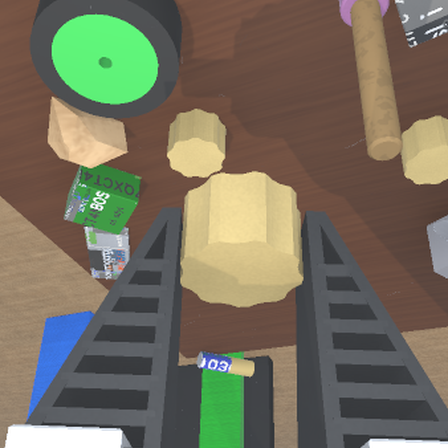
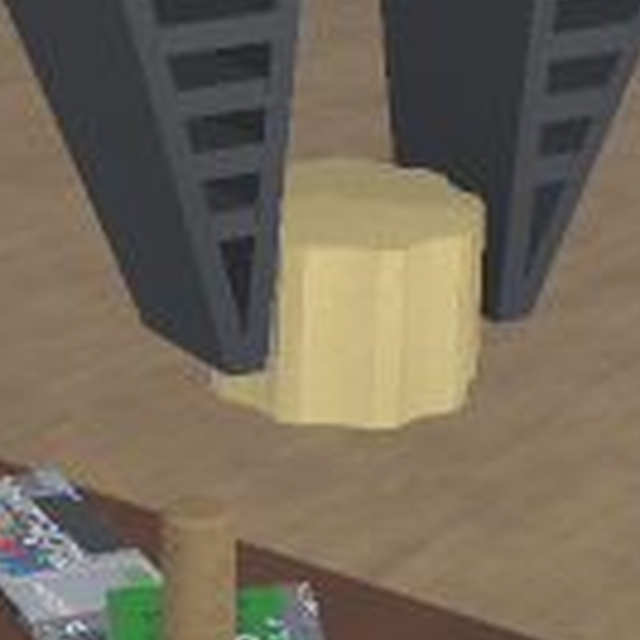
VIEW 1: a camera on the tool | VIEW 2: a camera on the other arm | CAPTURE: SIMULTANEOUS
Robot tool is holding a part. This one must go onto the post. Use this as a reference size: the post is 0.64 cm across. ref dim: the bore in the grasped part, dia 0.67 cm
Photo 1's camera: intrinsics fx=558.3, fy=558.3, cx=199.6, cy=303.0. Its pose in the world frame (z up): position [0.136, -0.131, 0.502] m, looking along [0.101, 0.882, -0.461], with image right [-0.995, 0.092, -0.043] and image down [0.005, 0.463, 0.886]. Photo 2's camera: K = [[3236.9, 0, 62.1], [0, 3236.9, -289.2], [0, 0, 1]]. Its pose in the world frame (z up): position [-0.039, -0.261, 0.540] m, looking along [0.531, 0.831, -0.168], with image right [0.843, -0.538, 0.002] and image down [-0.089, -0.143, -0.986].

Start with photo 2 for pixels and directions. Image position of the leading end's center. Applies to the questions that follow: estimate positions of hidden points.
(339, 376)

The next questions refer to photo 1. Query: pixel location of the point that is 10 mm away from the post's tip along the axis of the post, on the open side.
(391, 193)

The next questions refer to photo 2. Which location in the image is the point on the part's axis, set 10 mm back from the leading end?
(342, 275)

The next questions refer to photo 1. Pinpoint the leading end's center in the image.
(241, 210)

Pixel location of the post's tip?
(385, 151)

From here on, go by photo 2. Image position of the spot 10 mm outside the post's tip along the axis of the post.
(200, 395)

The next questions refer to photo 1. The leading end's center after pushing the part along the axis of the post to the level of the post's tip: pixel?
(241, 208)

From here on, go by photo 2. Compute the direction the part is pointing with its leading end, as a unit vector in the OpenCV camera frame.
[-0.02, 0.98, 0.19]

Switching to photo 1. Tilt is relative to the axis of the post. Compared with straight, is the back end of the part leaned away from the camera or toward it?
Toward the camera

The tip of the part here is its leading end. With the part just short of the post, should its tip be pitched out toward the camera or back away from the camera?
Out toward the camera

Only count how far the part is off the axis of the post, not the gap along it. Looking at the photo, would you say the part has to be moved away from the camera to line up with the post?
No

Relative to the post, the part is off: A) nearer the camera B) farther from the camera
B

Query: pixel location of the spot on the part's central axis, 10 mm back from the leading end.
(240, 247)

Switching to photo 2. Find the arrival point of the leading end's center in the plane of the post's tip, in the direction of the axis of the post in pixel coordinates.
(339, 381)

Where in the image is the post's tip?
(199, 507)

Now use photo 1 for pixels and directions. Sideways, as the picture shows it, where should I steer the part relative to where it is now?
Further right

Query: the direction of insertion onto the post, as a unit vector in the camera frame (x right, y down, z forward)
[0.04, -0.89, 0.46]

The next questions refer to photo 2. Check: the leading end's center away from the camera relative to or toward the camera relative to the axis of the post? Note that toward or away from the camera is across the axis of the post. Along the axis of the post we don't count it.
away

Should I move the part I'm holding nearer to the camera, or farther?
I should move it nearer.
